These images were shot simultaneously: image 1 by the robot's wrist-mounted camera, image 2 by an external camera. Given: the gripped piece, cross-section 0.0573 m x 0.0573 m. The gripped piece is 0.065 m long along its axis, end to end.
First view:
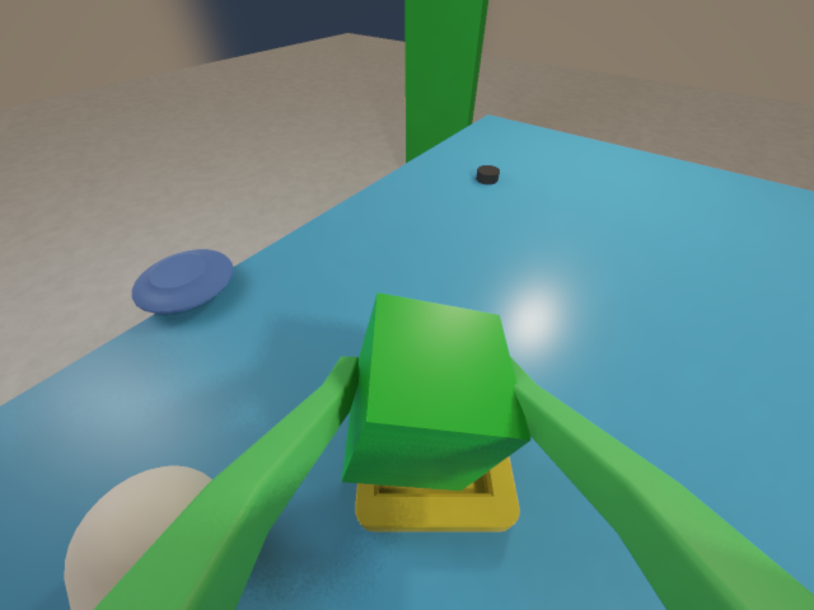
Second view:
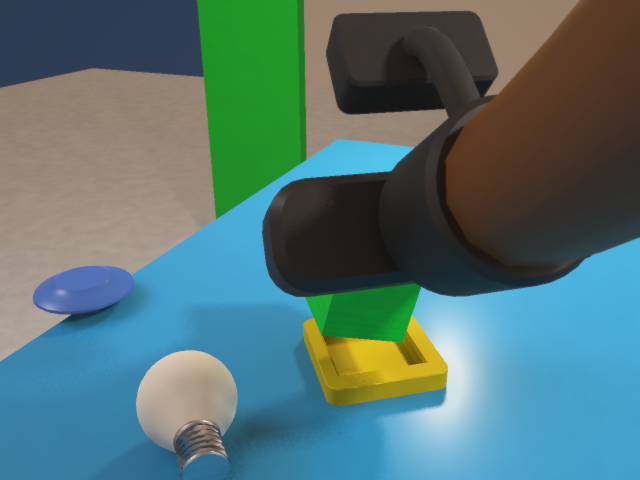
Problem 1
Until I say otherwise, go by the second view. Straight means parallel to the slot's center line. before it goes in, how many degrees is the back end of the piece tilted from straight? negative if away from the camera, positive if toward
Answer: -5°
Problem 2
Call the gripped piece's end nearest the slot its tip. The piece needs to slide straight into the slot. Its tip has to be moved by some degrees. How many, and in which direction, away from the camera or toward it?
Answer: 5 degrees, away from the camera.
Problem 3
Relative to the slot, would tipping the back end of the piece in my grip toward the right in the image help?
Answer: No
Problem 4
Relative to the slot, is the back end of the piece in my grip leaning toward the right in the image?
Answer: Yes
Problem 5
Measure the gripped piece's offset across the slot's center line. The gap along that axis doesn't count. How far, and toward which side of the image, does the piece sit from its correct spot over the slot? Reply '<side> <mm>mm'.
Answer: left 13.6mm
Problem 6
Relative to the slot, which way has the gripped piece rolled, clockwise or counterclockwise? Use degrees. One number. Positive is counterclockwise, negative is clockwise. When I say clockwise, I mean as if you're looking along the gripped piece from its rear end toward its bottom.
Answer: 0
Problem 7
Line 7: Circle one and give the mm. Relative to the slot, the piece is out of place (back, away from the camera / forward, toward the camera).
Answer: Forward, toward the camera, 10.4 mm
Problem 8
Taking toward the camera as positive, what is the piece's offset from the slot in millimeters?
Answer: 10.4 mm
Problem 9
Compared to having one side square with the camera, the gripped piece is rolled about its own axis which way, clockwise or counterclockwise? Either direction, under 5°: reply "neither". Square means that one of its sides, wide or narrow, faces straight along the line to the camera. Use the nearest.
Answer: Counterclockwise
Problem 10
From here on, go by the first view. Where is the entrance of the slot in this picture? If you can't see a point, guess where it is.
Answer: [430, 436]
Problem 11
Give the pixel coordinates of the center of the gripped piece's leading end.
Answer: [403, 426]
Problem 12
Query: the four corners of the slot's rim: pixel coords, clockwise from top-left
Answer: [383, 390], [474, 390], [489, 492], [377, 492]
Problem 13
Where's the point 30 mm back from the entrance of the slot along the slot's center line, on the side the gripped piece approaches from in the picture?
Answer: [433, 414]
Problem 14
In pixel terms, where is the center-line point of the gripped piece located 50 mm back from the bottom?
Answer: [433, 378]
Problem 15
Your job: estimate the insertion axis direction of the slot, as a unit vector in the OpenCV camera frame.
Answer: [0.00, 0.68, 0.74]
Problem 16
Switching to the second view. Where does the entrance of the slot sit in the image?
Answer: [369, 343]
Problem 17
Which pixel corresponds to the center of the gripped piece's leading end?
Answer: [350, 316]
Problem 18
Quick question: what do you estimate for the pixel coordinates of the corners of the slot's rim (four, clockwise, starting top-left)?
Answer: [319, 326], [394, 316], [423, 361], [340, 374]
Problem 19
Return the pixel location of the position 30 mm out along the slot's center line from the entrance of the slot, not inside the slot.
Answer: [370, 307]
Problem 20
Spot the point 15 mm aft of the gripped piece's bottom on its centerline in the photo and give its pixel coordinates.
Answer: [356, 297]
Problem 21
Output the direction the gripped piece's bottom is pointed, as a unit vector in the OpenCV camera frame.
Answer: [-0.25, 0.91, 0.34]
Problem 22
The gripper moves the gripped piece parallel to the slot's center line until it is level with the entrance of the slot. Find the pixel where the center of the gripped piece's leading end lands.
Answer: [350, 350]
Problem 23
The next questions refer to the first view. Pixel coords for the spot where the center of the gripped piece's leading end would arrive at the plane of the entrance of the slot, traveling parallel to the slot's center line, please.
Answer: [404, 446]
